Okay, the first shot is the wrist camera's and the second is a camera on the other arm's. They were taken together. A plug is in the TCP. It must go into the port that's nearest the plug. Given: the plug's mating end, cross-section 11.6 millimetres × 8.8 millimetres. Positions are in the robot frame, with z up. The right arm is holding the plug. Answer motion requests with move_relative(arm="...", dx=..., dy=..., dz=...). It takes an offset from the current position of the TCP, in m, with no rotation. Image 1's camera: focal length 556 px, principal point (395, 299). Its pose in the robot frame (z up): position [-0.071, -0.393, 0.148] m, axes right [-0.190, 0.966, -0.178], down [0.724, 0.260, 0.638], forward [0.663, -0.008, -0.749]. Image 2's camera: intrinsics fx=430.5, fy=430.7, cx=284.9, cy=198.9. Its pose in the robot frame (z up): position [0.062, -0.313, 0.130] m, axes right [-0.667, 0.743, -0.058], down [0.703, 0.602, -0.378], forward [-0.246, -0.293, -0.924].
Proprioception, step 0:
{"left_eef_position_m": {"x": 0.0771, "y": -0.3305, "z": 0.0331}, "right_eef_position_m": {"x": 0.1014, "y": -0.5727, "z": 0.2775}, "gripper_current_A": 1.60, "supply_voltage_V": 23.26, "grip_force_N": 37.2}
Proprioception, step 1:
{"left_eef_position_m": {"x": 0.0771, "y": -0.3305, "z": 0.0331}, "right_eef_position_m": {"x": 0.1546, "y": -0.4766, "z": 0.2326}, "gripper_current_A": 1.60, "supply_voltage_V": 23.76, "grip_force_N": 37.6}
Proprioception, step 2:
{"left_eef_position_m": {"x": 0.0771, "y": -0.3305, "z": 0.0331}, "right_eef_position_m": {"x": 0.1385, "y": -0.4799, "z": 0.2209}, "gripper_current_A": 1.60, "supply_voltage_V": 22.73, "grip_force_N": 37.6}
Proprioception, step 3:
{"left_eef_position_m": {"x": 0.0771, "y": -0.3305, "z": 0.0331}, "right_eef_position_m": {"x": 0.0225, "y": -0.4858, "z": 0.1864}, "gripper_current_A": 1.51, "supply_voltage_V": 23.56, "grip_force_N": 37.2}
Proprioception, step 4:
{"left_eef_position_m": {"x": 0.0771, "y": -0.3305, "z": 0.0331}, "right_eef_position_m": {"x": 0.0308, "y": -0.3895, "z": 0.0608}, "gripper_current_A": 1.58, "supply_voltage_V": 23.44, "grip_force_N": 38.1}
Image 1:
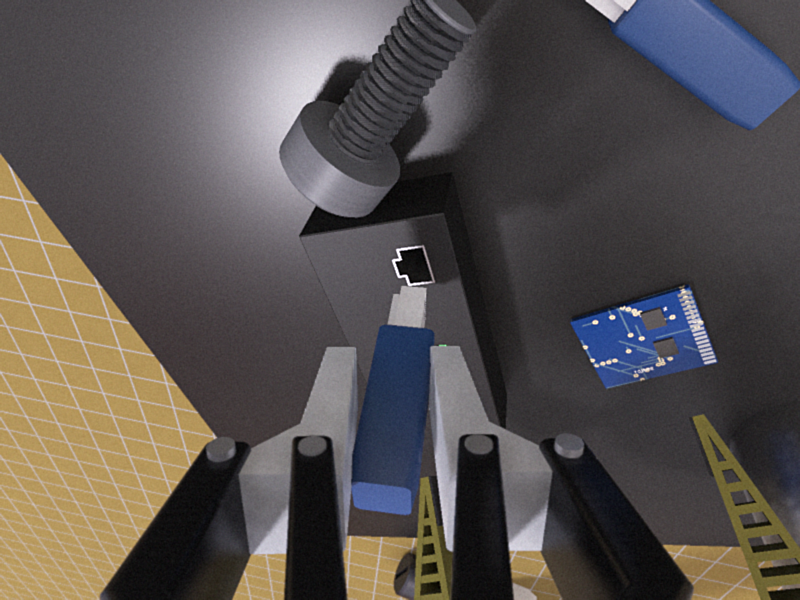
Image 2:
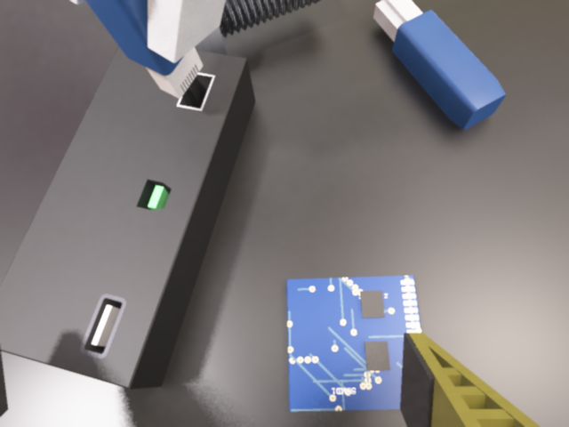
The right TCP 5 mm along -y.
move_relative(arm="right", dx=0.0000, dy=-0.0050, dz=0.0000)
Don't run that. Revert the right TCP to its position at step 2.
move_relative(arm="right", dx=0.1077, dy=-0.0904, dz=0.1601)
